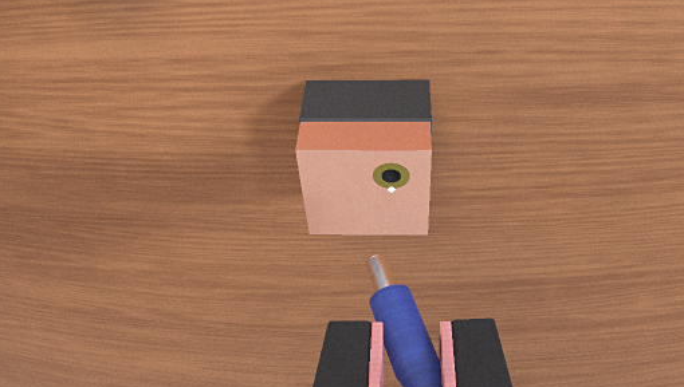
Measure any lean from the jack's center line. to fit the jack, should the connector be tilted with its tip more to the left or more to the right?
right

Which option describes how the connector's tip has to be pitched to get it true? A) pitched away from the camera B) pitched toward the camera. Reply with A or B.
B

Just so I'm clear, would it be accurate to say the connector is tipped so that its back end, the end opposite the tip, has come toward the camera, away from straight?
Yes

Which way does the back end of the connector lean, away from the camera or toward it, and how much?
Toward the camera, 1.7 degrees.

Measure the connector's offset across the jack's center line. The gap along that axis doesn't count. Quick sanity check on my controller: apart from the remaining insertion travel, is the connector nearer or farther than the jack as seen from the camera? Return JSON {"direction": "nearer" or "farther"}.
{"direction": "nearer"}

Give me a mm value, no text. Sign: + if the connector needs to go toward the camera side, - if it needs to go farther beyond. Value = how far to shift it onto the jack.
-19.7

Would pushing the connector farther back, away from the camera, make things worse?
No

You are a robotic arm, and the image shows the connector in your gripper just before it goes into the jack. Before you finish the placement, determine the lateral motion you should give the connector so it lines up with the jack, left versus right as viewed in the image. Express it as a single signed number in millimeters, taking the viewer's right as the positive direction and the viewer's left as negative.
+3.5 mm

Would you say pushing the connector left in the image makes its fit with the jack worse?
Yes
